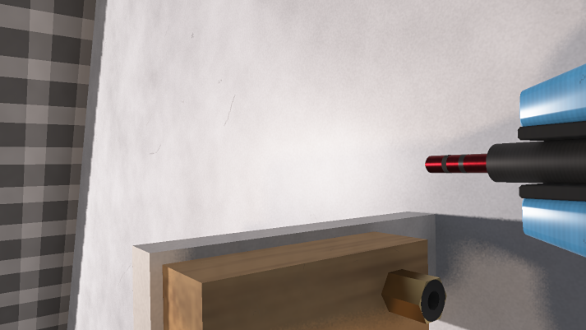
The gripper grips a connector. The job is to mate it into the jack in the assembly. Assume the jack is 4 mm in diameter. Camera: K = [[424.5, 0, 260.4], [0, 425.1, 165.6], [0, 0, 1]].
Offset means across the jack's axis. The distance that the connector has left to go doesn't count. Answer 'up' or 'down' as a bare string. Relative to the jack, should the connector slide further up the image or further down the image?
down
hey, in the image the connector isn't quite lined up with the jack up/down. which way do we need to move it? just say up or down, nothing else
down
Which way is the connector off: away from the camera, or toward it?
toward
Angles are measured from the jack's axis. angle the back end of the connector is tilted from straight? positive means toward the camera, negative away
+4°
